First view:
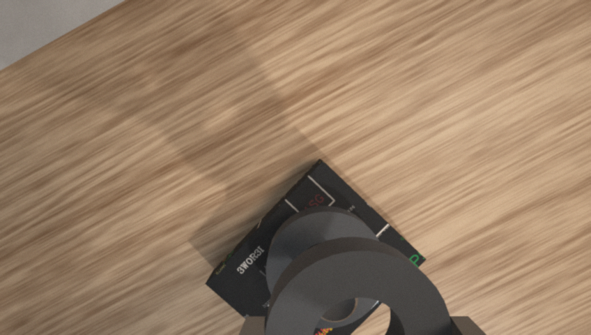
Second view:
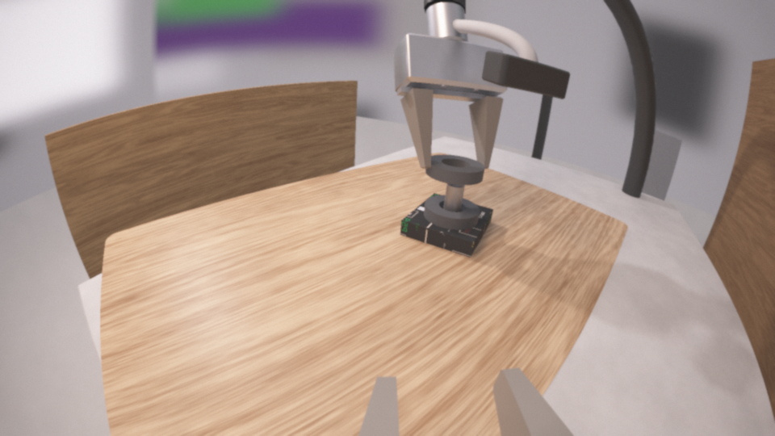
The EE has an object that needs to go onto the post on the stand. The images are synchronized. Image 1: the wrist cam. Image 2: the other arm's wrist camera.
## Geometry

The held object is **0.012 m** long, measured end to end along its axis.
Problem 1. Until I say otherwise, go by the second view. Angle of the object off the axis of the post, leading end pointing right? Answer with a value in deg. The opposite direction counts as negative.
0
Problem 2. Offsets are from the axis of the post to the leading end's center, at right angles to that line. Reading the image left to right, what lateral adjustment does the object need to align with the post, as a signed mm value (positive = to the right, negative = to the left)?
+3.2 mm
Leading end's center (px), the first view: (349, 316)
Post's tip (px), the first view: (335, 302)
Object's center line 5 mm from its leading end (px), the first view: (353, 326)
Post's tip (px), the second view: (456, 183)
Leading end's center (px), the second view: (454, 174)
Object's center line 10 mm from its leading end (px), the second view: (455, 165)
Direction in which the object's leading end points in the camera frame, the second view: [-0.05, 0.89, 0.46]
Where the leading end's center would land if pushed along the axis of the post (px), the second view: (452, 183)
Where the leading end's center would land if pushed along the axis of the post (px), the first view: (344, 301)
